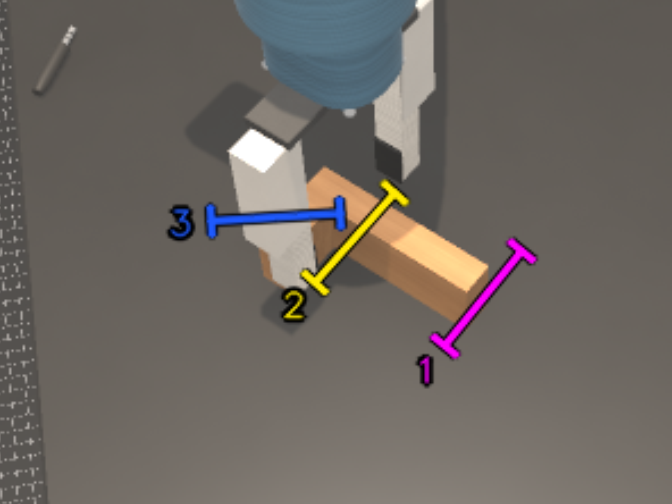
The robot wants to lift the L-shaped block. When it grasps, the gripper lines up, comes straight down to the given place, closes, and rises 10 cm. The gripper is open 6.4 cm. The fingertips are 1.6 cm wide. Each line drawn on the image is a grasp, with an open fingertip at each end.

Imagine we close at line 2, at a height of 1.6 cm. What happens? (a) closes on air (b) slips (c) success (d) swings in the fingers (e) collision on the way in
c
